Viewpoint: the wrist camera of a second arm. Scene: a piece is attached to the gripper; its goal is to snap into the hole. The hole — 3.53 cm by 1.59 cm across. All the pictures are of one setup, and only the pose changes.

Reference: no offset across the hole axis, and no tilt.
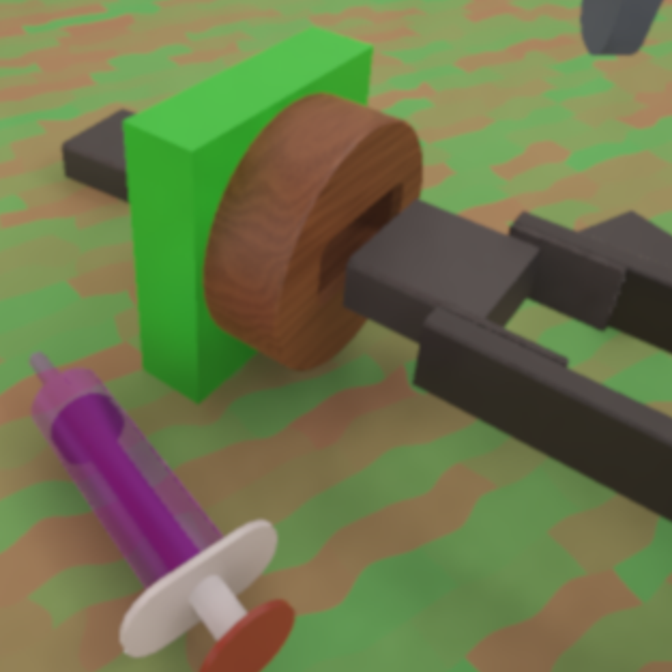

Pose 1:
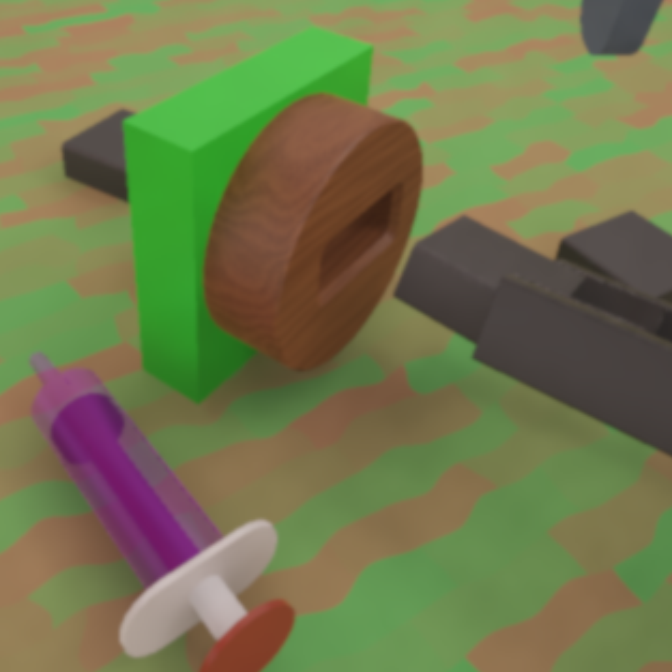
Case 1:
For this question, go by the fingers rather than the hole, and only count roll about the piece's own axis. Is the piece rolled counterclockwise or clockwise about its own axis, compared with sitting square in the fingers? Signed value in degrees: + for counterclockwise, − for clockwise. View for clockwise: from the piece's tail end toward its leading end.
10
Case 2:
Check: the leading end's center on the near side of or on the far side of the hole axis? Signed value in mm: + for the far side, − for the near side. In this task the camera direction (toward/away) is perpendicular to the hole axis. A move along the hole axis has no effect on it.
4.6
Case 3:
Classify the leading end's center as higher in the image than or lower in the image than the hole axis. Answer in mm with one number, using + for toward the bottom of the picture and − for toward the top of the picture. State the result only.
-4.3
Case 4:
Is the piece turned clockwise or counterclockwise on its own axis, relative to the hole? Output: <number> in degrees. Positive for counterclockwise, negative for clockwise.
-17
